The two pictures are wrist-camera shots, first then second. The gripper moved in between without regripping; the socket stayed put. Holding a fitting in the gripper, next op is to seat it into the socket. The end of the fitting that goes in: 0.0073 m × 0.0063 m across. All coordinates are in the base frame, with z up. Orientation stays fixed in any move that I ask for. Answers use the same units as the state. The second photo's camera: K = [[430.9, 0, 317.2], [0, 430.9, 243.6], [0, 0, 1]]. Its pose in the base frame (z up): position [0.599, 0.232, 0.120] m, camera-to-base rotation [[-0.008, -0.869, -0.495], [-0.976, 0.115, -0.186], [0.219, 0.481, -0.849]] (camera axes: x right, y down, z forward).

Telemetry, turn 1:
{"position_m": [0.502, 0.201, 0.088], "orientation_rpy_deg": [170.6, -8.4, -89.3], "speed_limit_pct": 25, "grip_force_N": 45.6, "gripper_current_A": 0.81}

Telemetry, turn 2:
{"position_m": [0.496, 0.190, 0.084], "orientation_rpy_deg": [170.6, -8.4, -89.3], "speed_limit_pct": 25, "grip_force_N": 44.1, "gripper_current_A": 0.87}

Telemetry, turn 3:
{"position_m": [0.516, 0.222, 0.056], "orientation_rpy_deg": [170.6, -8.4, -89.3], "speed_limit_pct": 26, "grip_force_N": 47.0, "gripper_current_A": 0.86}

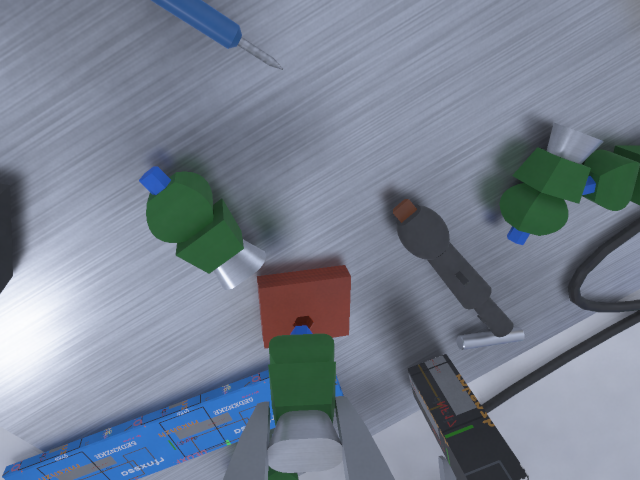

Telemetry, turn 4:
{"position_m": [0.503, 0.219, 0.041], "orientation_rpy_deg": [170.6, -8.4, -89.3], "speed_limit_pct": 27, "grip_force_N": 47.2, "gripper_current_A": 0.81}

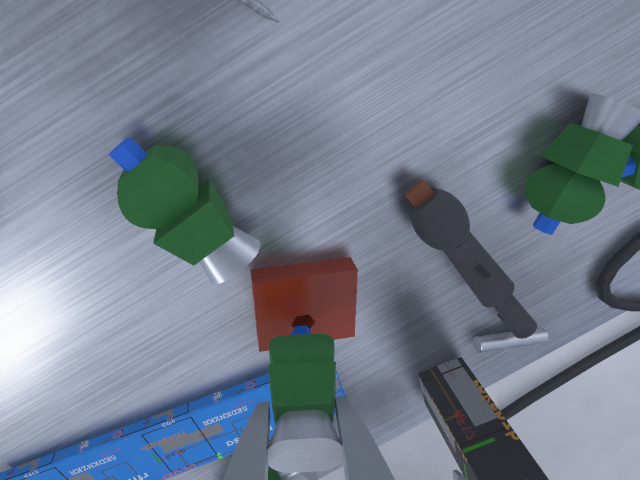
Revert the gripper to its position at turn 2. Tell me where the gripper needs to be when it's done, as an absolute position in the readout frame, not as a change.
[0.496, 0.190, 0.084]
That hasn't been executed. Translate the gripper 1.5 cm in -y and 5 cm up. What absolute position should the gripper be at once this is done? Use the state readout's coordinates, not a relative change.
[0.503, 0.204, 0.091]
